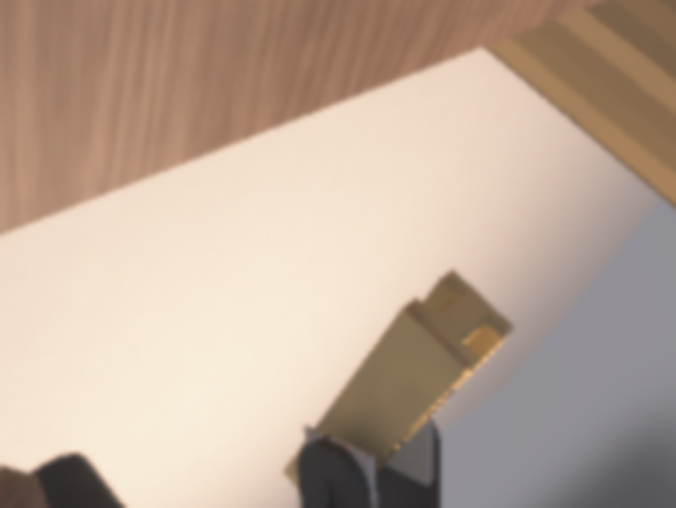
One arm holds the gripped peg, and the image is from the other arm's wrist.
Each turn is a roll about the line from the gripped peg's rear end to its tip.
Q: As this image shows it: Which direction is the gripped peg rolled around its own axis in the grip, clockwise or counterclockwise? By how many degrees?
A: 6.9 degrees counterclockwise
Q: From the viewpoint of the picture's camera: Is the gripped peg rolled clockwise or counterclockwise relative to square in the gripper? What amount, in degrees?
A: 6.9 degrees counterclockwise
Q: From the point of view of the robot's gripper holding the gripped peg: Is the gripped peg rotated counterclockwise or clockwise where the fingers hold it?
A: Clockwise
